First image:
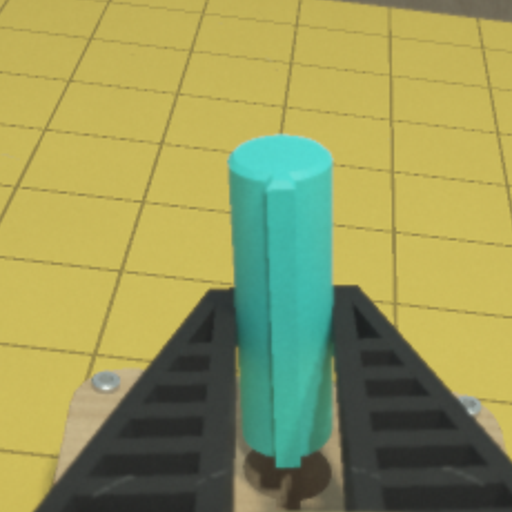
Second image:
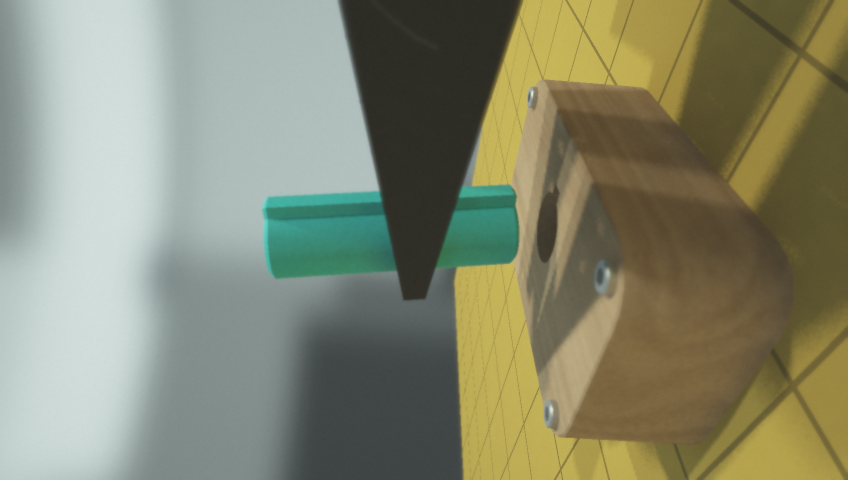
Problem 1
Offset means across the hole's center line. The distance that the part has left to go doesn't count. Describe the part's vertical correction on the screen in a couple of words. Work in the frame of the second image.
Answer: Move it up
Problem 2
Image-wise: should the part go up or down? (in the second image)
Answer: Up
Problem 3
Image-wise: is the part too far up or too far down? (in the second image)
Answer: Too far down
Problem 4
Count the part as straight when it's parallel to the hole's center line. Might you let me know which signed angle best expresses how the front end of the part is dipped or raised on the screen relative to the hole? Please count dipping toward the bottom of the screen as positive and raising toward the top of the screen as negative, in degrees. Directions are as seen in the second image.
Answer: -7.3°
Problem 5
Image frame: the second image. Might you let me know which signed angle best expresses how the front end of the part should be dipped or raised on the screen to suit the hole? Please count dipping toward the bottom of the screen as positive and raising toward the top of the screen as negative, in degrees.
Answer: +7.3°
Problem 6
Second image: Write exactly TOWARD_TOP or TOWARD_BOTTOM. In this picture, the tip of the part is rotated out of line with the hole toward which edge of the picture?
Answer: TOWARD_TOP
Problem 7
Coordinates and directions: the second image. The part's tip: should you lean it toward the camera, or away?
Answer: toward
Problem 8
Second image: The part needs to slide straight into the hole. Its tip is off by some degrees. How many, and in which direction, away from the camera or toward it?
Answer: 3.2 degrees, away from the camera.
